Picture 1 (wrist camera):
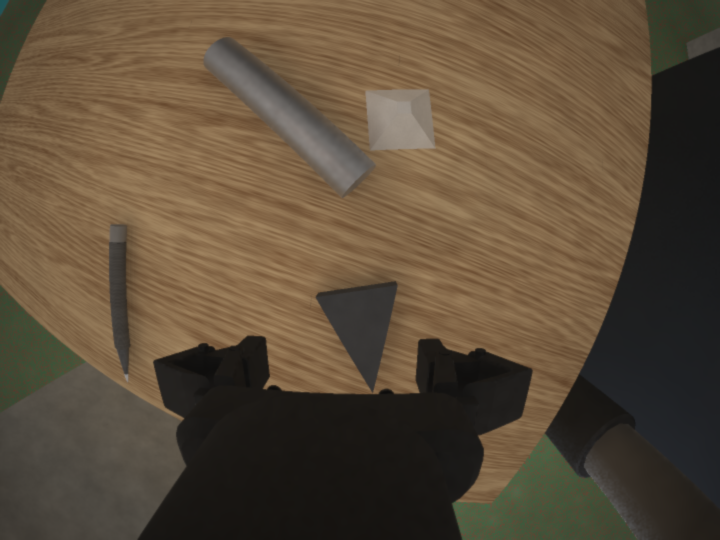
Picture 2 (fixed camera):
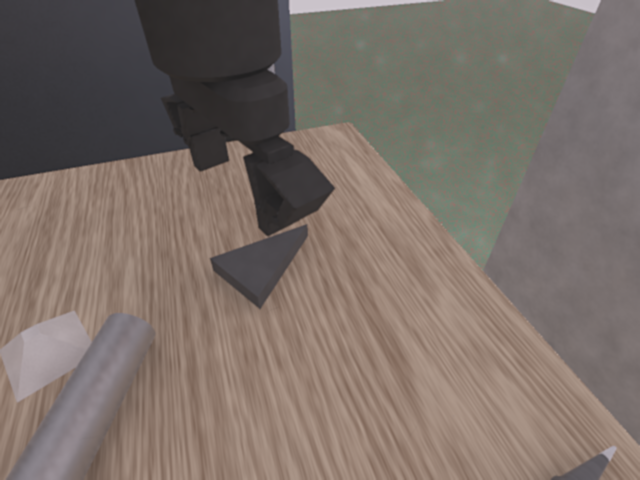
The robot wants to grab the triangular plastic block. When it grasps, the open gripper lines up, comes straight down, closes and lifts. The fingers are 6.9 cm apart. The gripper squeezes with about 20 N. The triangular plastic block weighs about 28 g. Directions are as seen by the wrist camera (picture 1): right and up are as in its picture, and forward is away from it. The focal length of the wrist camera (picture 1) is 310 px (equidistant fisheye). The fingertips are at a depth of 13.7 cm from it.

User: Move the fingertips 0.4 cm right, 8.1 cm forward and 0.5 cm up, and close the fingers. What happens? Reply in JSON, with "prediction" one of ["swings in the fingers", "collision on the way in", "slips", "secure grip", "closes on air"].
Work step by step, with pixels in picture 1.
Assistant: Open fingertips: [305, 320] and [402, 321]
Their height above the table: 0.4 cm
Way in: clear.
The fingers overlap it by 1.0 cm from their tips.
Width at the pads: 4.5 cm
Once gripped, the pads press on it about 20° from head-on.
Weight: about 28 g
Center of mass: [362, 325], 0.2 cm horizontally from the middle of where it's gripped
The pads can hold that.
Answer: {"prediction": "secure grip"}

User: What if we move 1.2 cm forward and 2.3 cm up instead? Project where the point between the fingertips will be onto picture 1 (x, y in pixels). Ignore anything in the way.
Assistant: [342, 309]

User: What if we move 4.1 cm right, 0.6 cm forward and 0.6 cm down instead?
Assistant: [427, 368]

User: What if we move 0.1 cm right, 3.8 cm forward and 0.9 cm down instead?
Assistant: [346, 357]

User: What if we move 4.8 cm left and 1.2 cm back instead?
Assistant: [231, 363]

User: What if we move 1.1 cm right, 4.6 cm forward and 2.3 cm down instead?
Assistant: [363, 375]

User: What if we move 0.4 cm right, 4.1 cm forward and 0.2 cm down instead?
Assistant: [352, 345]

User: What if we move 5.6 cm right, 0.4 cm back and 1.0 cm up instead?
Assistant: [464, 339]
